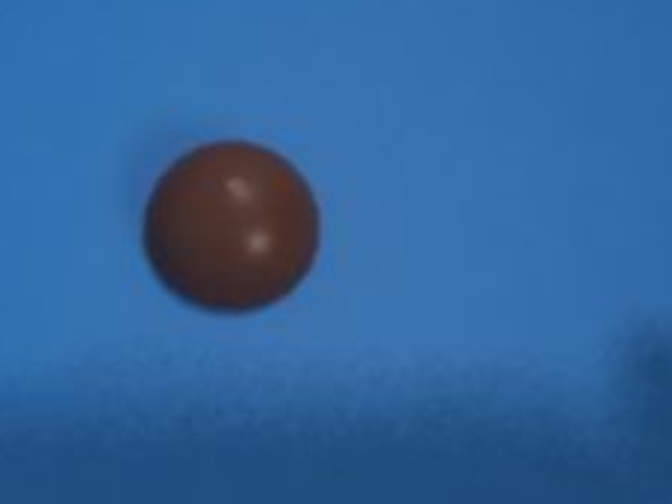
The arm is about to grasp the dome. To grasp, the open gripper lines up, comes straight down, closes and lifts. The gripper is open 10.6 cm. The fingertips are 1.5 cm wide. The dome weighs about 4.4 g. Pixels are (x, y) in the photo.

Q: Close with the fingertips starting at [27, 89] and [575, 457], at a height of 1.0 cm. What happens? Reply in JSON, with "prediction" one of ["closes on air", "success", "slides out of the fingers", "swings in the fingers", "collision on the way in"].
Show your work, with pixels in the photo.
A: Way in: clear.
The fingers overlap it by 0.5 cm from their tips.
They meet a corner or a slope.
That's too steep for friction to hold.
Answer: {"prediction": "slides out of the fingers"}
